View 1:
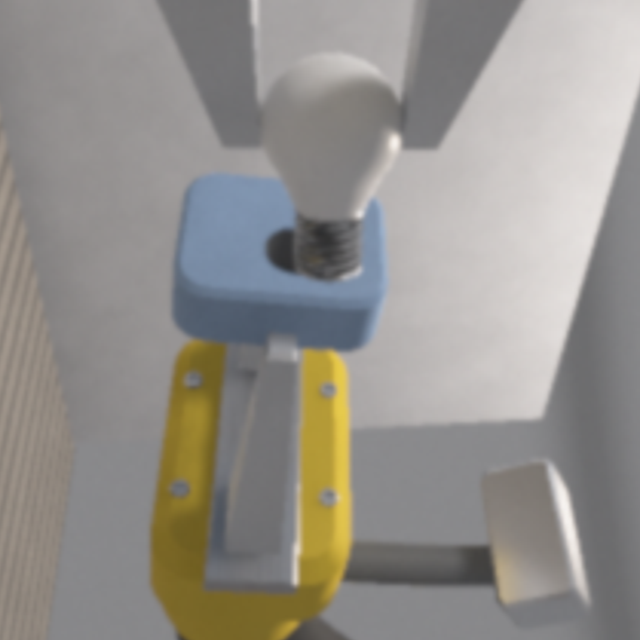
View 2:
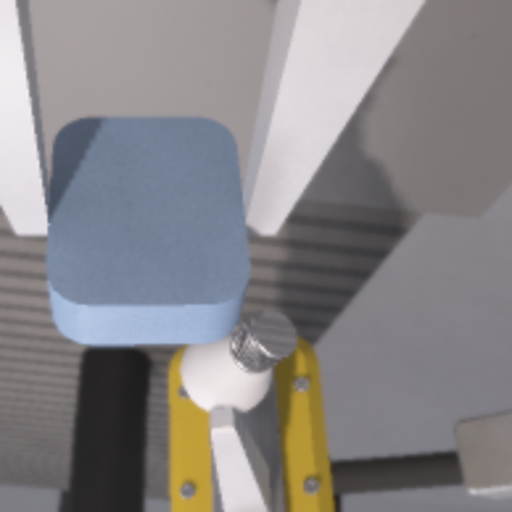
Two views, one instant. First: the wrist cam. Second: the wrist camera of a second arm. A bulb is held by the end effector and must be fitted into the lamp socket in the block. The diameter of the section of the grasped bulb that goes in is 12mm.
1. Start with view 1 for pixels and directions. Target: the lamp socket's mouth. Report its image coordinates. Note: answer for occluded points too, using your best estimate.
(296,250)
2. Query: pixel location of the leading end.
(328,266)
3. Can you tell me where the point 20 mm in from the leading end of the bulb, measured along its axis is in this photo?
(330,160)
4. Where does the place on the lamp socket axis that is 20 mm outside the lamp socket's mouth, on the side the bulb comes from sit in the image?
(307,182)
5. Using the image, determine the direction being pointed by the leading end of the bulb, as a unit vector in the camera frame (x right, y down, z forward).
[-0.03, 0.90, 0.44]
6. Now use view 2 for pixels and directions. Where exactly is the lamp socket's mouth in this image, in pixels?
(168,262)
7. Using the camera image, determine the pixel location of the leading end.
(275,333)
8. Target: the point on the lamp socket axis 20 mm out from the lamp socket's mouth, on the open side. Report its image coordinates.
(164,311)
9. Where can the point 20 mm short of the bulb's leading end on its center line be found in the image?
(236,361)
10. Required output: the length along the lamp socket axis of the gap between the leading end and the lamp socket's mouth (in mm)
24
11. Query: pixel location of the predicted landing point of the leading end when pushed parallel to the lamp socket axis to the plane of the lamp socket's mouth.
(295,275)
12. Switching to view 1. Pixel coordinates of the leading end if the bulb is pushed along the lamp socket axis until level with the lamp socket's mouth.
(310,350)
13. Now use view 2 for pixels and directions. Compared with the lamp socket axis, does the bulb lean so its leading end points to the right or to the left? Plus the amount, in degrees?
20° right
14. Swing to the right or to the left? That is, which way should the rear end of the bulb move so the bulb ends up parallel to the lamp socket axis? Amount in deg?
20° right
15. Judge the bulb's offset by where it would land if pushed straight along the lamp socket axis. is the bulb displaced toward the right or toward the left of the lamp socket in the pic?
toward the right
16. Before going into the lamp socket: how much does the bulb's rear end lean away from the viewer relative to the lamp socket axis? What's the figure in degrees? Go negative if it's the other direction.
2
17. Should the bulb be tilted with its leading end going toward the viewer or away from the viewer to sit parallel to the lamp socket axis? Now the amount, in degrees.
2° away
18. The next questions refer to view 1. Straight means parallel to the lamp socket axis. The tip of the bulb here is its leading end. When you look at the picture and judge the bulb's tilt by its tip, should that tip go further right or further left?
The tip should go further left.
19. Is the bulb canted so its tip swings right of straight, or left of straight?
Right
